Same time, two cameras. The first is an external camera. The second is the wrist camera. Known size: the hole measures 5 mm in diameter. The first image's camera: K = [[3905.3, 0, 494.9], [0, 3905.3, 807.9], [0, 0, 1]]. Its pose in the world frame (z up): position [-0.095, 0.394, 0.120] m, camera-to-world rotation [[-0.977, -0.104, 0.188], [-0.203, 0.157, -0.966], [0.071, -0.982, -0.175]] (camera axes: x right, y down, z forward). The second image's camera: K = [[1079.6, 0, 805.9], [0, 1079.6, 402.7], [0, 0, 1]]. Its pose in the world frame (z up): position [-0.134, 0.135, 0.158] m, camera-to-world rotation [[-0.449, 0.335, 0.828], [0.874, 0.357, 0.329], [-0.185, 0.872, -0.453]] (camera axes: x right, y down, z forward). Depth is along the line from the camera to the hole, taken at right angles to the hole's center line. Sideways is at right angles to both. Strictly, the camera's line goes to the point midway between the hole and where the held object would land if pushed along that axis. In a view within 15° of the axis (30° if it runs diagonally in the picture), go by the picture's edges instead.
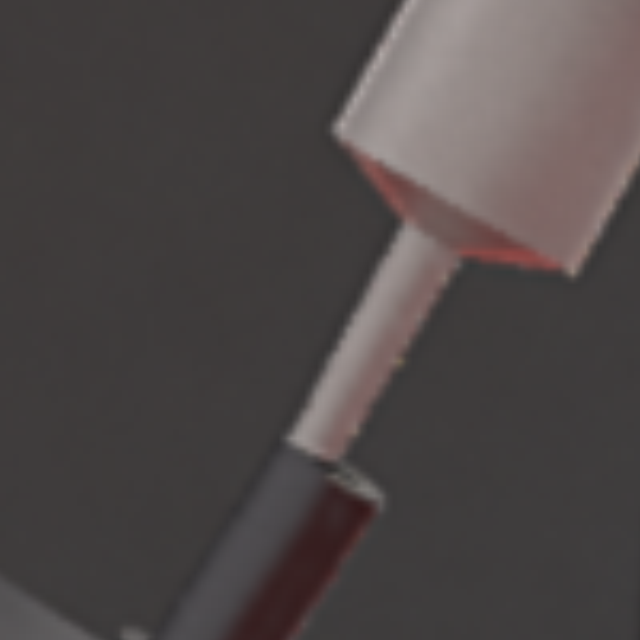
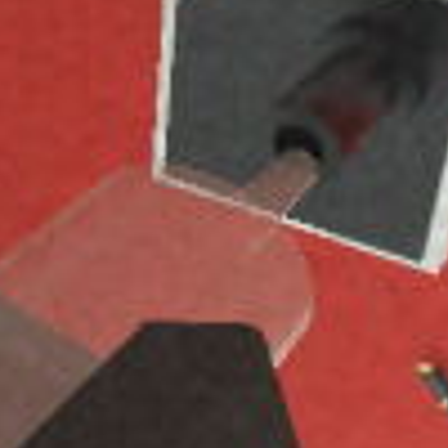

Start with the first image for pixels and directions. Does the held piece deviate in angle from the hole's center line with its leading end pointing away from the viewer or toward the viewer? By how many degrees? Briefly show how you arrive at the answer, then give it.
If it were straight, the held piece would be seen about 82° from end-on
It's seen about 85° from end-on
Its rear end leans 85 - 82 = 3° away from the viewer, so its leading end points toward the viewer
Answer: 3° toward
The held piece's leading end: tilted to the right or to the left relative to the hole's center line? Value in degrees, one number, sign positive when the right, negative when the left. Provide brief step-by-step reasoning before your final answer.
Leading end at (313,451)
30 mm back along its center line: (518,89)
If it were straight, that would be at (536,101)
The difference has a component of 21.6 px to the left
At about 13.98 px/mm, that's 21.6 / 13.98 = 1.5 mm
Its rear end leans asin(1.5 / 30) = 3° that way, so its leading end points to the right
Answer: 3
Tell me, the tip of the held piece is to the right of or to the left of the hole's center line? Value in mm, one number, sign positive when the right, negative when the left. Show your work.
Leading end at (313,451), hole at (332,467)
Gap along the axis ≈ 0.3 mm
Pushed straight in, it lands at (311,454)
Its miss has a component of 24.2 px to the left
Scale that way ≈ 13.71 px/mm
Offset = 24.2 / 13.71 = 1.8 mm
Answer: -1.8
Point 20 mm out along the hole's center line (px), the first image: (479,235)
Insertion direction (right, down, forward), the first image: [-0.54, 0.82, 0.18]
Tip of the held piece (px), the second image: (300,165)
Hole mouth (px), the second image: (298,148)
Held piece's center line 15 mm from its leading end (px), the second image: (231,235)
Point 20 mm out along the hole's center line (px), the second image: (211,236)
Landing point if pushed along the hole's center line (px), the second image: (301,164)
